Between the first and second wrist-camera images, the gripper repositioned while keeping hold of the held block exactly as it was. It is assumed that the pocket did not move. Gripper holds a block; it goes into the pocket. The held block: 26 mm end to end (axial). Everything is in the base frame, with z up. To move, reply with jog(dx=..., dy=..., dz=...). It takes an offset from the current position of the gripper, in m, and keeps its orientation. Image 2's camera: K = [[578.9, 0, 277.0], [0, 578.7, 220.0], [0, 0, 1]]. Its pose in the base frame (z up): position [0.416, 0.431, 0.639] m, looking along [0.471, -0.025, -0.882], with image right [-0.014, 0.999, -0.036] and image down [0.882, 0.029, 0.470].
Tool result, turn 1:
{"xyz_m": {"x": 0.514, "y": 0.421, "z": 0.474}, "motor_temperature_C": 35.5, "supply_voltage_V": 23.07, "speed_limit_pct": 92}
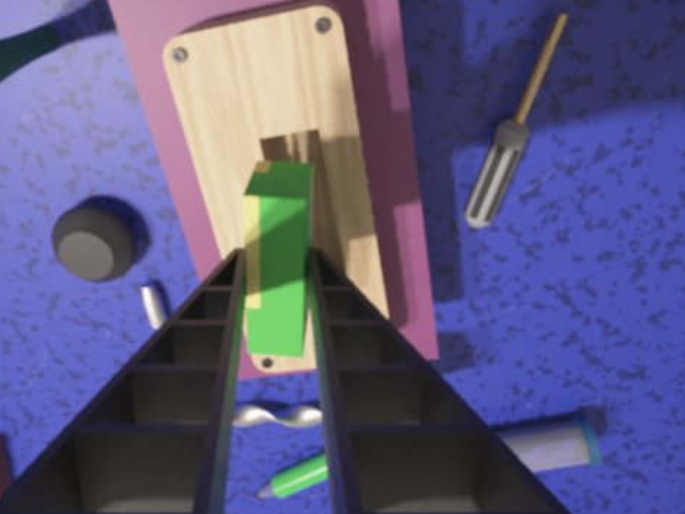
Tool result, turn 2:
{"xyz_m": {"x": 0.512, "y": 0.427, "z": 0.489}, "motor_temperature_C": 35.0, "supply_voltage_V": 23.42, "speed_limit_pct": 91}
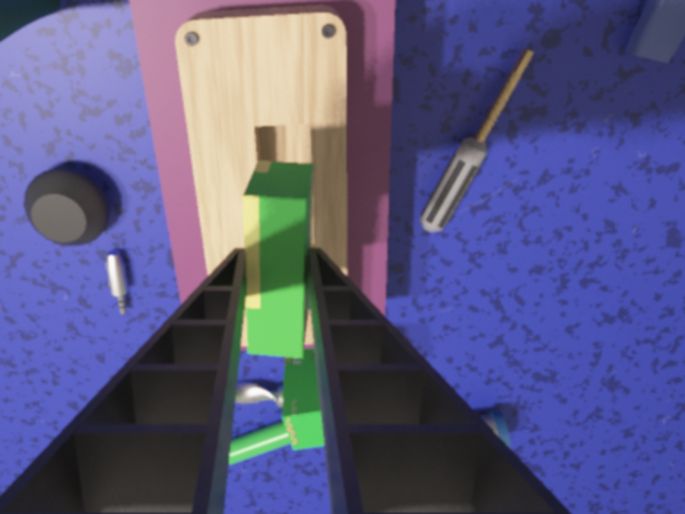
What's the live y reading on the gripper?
0.427 m
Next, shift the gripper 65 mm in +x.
jog(dx=0.065, dy=0.000, dz=0.000)
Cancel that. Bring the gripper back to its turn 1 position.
jog(dx=0.002, dy=-0.006, dz=-0.015)
